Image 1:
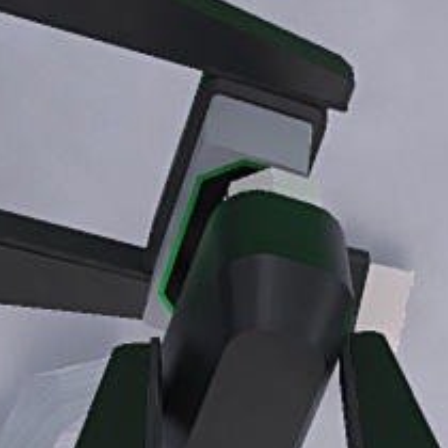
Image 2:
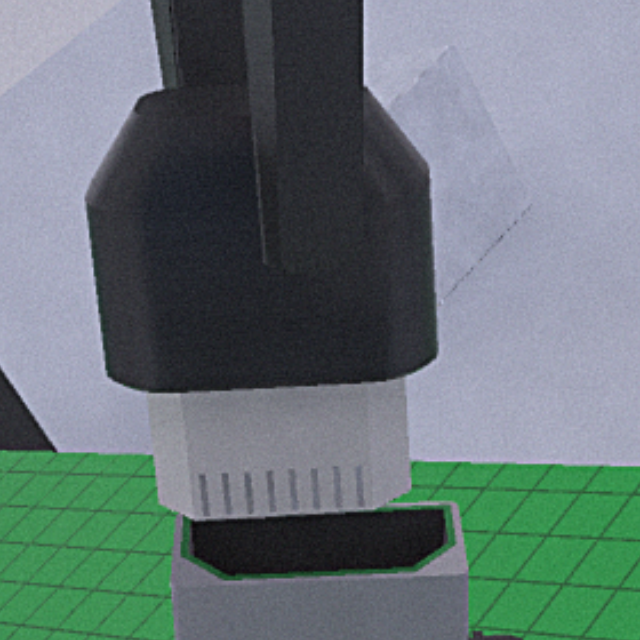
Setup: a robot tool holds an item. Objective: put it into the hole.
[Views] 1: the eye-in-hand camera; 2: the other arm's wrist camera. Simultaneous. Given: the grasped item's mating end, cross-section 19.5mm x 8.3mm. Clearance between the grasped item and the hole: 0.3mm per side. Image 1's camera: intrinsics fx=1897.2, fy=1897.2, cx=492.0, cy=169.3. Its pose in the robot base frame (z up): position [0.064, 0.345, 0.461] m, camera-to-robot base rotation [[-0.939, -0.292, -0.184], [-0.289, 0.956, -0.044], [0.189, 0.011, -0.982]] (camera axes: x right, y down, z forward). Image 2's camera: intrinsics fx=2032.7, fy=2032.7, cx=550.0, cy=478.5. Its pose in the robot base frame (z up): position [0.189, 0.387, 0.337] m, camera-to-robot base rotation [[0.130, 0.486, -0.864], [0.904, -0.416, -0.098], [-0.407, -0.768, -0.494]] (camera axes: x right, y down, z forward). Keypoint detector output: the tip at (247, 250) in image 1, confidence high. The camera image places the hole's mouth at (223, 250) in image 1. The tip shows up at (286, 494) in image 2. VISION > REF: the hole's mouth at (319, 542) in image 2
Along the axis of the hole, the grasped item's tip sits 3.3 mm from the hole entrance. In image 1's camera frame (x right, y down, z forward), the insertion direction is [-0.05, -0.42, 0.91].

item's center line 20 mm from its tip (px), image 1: (251, 348)
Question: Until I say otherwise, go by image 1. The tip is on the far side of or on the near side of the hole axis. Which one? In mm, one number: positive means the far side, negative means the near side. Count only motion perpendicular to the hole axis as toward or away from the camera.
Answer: -2
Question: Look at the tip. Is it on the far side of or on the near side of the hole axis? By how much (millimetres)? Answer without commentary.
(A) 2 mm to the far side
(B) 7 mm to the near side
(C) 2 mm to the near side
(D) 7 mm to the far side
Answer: C
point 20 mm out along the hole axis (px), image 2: (310, 308)
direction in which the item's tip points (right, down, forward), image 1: [-0.13, -0.42, 0.90]
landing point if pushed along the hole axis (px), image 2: (288, 530)
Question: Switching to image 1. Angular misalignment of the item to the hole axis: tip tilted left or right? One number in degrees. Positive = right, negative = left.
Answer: -5
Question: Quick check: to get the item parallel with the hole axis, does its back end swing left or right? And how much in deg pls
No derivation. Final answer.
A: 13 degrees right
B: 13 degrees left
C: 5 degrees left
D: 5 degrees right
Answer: C
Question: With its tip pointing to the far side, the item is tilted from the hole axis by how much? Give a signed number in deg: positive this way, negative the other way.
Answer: +1
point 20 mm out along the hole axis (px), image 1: (206, 347)
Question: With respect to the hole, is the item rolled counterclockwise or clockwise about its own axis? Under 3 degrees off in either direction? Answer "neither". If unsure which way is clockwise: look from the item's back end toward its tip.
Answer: neither
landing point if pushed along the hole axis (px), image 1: (249, 236)
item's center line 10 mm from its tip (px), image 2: (276, 375)
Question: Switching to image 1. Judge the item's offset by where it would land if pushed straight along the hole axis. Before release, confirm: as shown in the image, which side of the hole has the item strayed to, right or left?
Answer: Right
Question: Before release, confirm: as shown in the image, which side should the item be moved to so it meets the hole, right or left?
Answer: Left
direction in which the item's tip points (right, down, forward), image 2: [0.02, 0.91, 0.42]
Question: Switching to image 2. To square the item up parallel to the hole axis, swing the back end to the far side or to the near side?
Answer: near side
